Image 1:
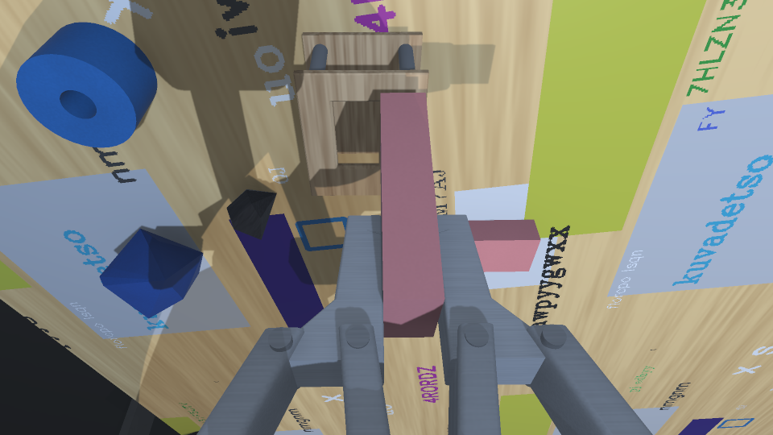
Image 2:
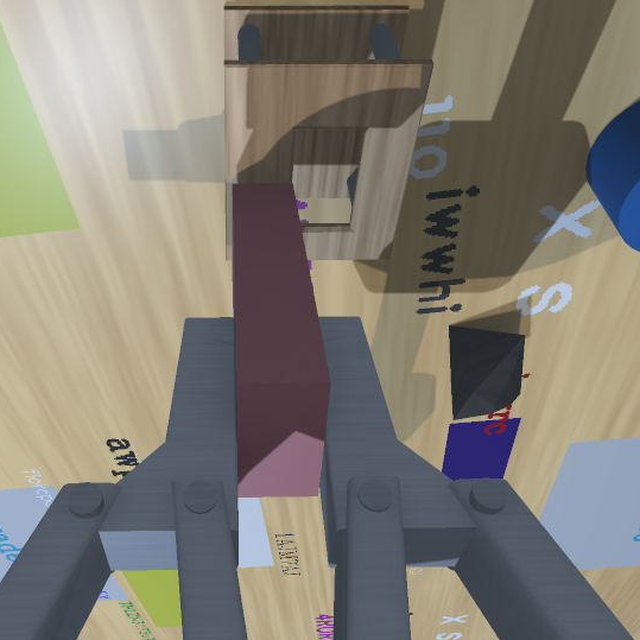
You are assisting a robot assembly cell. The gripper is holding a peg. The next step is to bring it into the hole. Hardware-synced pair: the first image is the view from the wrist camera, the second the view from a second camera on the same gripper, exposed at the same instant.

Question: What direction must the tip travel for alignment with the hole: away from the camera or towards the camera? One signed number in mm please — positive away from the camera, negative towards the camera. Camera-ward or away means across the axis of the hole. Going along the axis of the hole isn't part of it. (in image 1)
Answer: 9.2
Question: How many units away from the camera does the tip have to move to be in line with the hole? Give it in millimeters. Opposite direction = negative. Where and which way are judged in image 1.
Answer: 9.2
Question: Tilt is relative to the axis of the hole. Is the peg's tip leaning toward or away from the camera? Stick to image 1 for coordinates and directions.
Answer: It's leaning toward the camera.
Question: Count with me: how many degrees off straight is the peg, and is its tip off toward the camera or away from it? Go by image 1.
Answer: 10 degrees, toward the camera.
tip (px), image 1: (401, 123)
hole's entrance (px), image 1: (357, 137)
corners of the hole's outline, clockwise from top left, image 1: (332, 103), (379, 103), (379, 167), (337, 167)
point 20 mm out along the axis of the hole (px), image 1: (355, 177)
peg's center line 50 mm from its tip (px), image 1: (408, 270)
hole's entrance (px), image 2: (325, 183)
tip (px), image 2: (261, 233)
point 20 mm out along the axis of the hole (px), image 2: (335, 242)
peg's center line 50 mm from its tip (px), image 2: (275, 385)
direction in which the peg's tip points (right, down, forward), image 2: [-0.01, -0.60, 0.80]
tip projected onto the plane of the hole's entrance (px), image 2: (260, 217)
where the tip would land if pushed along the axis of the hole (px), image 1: (400, 112)
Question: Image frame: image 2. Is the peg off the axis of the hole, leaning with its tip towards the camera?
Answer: no
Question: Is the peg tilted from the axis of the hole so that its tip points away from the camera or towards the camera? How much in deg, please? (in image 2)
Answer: away, 10 degrees
